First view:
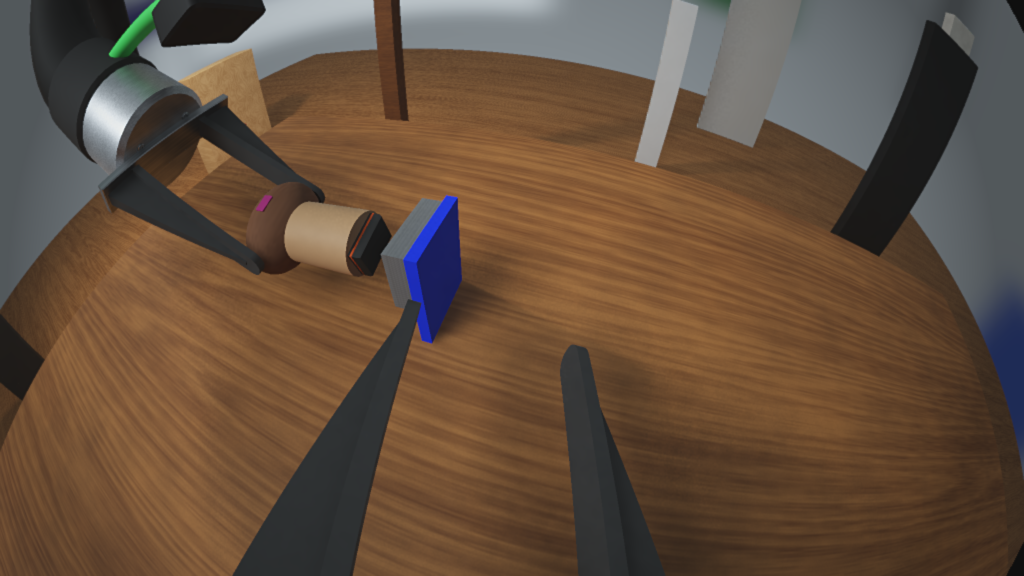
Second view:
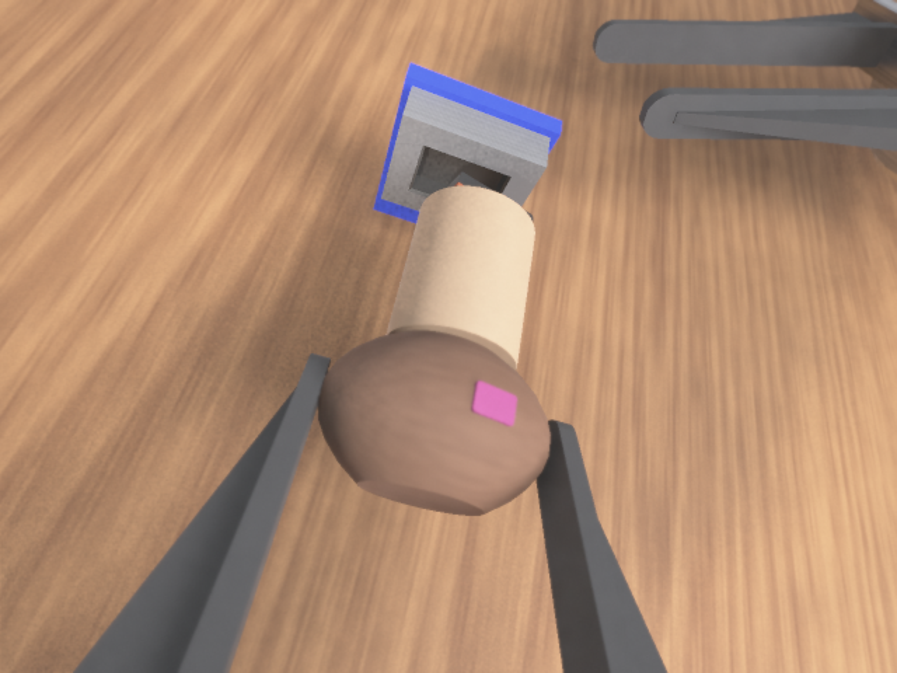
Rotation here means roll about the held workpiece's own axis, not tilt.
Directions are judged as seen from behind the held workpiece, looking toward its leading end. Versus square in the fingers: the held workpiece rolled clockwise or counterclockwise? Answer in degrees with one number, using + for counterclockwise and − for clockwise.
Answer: -16
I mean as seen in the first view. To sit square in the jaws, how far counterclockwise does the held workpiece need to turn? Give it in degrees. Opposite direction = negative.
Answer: -16
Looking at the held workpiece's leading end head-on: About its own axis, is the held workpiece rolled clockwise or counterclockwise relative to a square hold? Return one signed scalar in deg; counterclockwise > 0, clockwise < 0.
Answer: +16
